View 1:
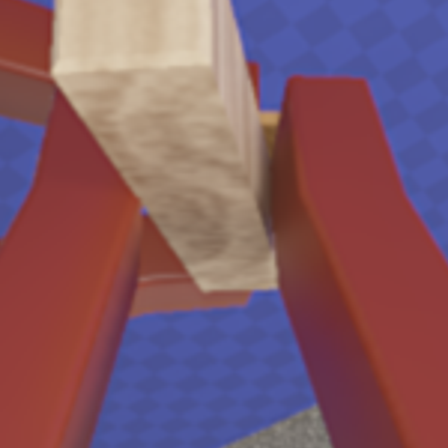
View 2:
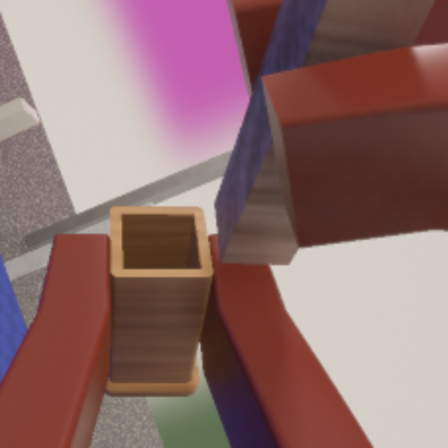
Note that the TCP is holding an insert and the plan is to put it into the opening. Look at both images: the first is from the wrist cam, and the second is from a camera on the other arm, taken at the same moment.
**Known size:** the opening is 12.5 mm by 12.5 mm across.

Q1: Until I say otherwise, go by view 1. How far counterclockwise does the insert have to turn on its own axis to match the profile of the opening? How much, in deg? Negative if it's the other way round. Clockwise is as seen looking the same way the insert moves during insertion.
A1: -1

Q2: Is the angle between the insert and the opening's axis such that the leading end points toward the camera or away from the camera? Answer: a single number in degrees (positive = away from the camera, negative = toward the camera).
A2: +7

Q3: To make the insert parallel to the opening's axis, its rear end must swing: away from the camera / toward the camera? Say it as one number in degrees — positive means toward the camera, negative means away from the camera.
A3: -7

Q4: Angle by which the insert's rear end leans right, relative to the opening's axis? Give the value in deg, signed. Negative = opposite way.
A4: -10

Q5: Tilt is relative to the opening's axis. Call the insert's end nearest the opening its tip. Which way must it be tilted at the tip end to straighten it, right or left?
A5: left

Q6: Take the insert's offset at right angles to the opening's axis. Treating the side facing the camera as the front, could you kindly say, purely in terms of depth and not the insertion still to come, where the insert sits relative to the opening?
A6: In front of it

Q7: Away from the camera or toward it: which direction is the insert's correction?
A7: Away from the camera.

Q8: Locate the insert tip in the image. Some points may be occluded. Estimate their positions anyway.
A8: (243, 251)

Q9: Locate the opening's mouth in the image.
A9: (245, 160)

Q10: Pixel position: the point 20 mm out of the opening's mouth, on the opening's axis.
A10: (262, 104)

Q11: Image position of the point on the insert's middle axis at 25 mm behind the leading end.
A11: (222, 204)

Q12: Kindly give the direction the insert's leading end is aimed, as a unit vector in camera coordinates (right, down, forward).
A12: [0.21, 0.33, 0.92]

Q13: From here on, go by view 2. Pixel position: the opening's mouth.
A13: (159, 239)

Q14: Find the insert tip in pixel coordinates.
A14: (250, 236)

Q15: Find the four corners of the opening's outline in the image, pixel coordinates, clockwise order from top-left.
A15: (121, 213), (193, 214), (201, 268), (122, 268)

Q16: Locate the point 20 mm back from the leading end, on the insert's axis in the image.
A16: (284, 161)

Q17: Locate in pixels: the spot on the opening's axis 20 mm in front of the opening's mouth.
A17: (168, 144)

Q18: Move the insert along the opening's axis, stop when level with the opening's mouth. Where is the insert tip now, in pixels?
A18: (248, 242)

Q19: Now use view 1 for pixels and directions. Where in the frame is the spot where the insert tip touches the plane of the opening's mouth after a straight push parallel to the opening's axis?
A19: (242, 254)
